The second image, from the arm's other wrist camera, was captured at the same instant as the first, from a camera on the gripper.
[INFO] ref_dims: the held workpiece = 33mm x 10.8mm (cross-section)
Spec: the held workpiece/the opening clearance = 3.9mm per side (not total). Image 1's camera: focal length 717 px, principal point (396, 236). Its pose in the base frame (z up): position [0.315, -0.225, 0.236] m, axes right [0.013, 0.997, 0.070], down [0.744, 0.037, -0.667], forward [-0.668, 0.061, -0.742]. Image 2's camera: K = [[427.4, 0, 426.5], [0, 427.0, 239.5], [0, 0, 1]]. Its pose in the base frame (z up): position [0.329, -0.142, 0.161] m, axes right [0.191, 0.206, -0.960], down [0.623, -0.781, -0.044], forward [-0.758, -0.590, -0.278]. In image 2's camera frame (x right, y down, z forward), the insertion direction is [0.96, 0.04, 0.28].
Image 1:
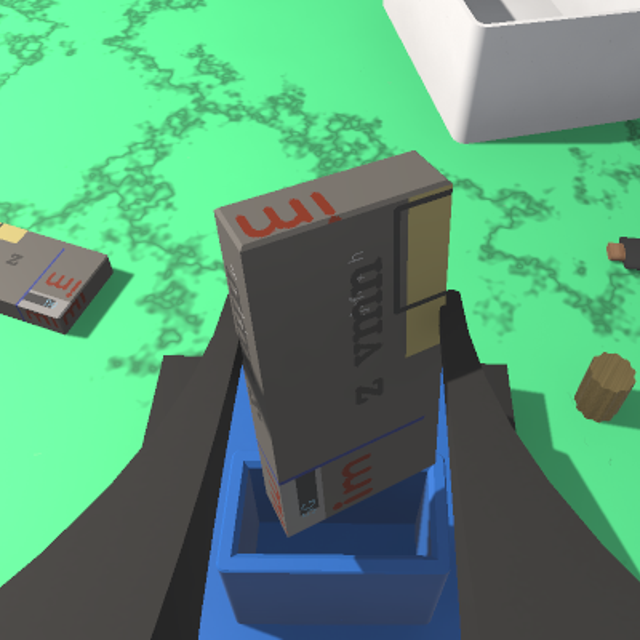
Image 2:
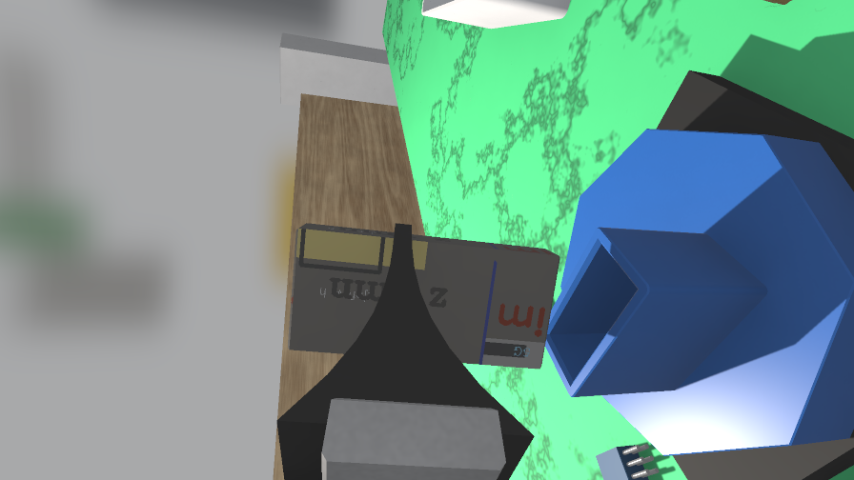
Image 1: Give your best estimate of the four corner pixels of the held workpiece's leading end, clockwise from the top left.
(270, 495), (408, 431), (431, 464), (289, 535)
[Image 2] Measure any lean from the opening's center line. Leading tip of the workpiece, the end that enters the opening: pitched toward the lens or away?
Toward the lens
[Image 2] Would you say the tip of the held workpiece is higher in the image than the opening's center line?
Yes
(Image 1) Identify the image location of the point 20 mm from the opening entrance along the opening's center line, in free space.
(338, 469)
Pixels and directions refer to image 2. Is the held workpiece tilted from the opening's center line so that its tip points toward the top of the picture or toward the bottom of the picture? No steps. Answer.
Down
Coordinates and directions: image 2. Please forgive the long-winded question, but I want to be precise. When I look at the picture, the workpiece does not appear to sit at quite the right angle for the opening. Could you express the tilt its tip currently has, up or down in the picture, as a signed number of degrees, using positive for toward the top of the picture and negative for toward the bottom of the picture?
-5°
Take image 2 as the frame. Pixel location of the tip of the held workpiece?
(544, 307)
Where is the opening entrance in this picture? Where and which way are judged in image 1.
(337, 508)
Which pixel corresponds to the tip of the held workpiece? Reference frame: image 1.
(352, 479)
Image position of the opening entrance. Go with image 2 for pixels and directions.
(583, 315)
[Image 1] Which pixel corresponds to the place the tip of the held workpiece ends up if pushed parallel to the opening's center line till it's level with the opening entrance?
(351, 507)
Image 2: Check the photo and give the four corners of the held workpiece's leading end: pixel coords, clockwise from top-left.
(547, 251), (560, 257), (541, 366), (530, 352)
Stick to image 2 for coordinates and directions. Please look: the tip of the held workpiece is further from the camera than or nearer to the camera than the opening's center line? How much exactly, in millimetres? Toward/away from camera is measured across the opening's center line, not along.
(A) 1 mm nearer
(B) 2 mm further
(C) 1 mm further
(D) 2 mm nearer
D
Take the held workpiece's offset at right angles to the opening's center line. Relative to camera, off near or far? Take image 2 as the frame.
Near
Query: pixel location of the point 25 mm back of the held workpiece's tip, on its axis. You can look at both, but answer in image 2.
(460, 299)
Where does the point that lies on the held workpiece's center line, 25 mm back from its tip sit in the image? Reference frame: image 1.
(348, 400)
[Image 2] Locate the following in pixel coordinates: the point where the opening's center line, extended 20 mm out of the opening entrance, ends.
(524, 315)
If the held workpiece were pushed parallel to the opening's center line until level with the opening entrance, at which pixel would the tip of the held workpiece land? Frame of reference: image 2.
(587, 307)
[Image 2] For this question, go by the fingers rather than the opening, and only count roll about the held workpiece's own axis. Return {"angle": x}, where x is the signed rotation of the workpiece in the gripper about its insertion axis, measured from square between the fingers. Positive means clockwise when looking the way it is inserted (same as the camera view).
{"angle": -29}
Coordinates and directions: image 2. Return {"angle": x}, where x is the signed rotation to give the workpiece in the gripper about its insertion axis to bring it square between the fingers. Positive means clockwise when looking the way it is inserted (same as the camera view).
{"angle": 29}
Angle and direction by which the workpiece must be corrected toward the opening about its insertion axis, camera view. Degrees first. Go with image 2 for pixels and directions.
28° clockwise
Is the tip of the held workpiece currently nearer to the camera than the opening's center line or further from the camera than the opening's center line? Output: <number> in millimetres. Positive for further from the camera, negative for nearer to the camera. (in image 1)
0
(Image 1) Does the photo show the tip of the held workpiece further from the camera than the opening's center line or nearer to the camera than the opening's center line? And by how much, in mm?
0 mm
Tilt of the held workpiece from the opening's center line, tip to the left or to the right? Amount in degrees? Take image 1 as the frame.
Right, 4 deg
